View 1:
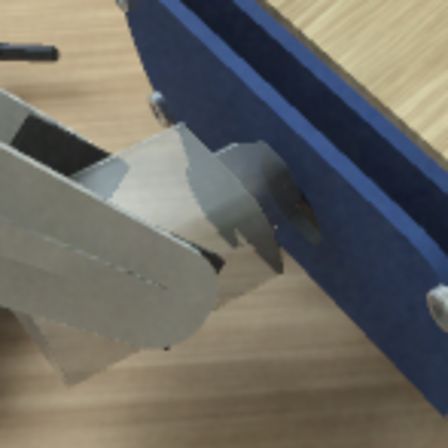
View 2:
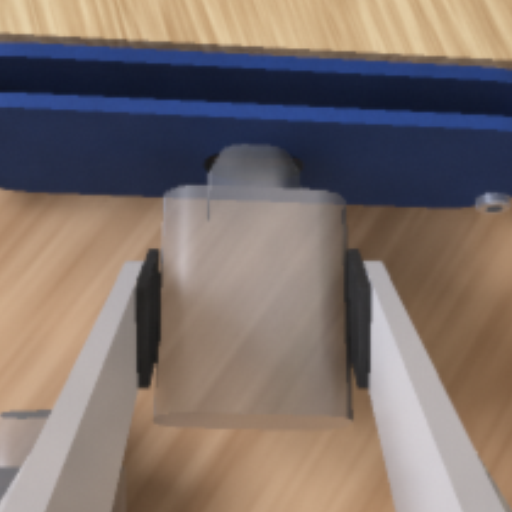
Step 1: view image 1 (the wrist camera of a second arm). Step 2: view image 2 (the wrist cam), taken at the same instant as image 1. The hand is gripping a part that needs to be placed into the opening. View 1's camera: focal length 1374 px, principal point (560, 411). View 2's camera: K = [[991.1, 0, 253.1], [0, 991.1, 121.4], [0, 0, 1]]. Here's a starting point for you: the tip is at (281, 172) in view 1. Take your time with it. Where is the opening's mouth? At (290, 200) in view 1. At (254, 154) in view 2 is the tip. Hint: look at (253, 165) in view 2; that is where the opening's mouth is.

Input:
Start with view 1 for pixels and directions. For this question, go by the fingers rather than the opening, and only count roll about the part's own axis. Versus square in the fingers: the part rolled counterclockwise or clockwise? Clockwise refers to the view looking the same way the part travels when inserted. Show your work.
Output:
Across its tip, its midline runs from (275, 151) to (286, 193)
Square in the fingers, that would run from (274, 150) to (288, 194)
So it's rolled about 6° clockwise
=> clockwise
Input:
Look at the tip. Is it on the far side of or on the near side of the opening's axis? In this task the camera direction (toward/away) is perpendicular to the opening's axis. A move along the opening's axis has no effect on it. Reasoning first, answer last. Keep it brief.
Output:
View 1: tip at (281, 172), opening at (290, 200)
View 2: tip at (254, 154), opening at (253, 165)
Let g be the gap along the axis, d the offset away from view 1's camera, and s the offset downward in view 1
s ≈ -4.1 mm
In view 1 it looks -0.7 mm out along the axis: 0.96 g + 0.27 d = -0.7
In view 2 it looks 0.2 mm across the axis (right is positive): -0.81 d + 0.59 s = 0.2
Solving: g = 0.2 mm, d = -3.2 mm
=> near side
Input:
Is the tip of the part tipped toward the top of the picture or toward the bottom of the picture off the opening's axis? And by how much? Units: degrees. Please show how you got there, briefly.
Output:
Tip at (281, 172)
10 mm back along its center line: (220, 203)
If it were straight, that would be at (220, 203)
The difference has a component of 0.2 px toward the bottom of the picture
At about 7.2 px/mm, that's 0.2 / 7.2 = 0.0 mm
Its back end leans asin(0.0 / 10) = 0° that way
=> 0 deg
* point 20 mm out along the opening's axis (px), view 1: (170, 261)
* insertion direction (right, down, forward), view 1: [0.79, -0.50, 0.36]
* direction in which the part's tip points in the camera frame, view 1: [0.79, -0.50, 0.35]
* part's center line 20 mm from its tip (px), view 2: (253, 276)
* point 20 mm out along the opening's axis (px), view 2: (253, 284)
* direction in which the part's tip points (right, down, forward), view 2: [0.01, -0.91, 0.42]
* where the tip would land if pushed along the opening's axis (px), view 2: (254, 153)
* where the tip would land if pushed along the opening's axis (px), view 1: (282, 172)
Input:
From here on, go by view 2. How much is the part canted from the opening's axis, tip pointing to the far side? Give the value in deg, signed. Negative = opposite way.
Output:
0
